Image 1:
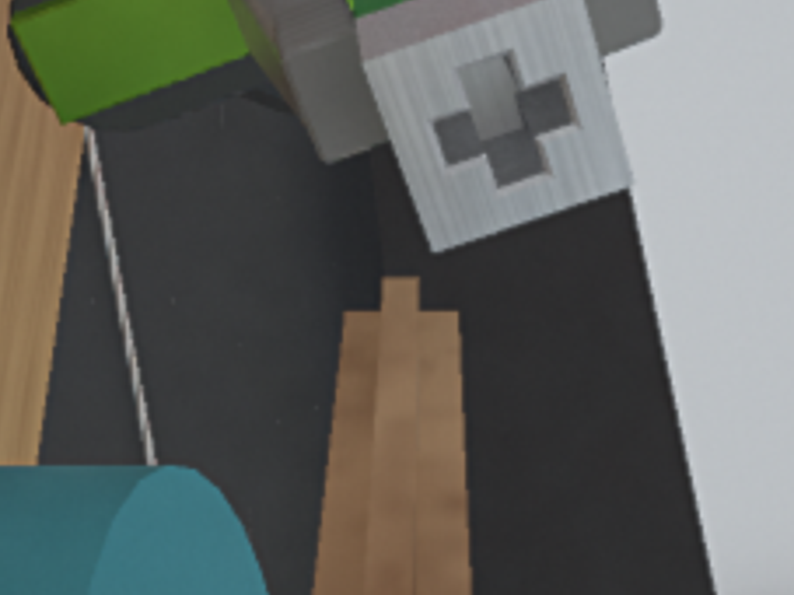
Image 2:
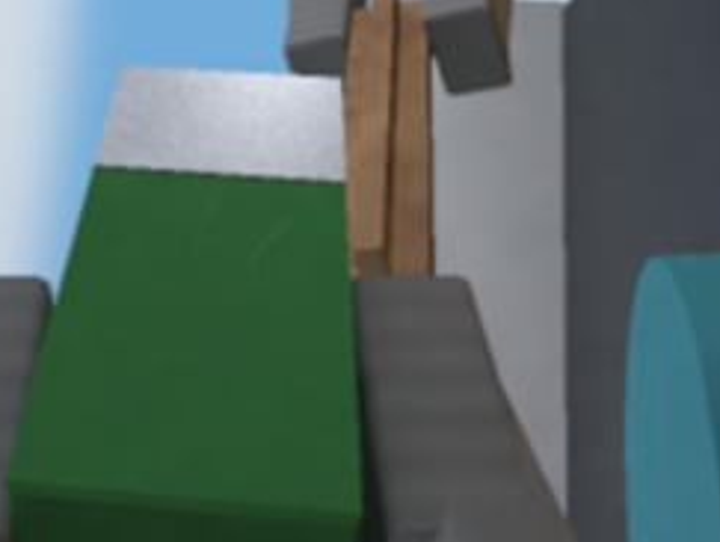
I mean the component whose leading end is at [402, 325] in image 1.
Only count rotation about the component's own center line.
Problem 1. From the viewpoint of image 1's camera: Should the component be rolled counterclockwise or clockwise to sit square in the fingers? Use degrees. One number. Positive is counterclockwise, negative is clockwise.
-3

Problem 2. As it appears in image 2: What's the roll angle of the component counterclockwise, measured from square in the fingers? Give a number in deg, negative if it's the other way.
-3

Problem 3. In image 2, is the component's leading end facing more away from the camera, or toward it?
toward
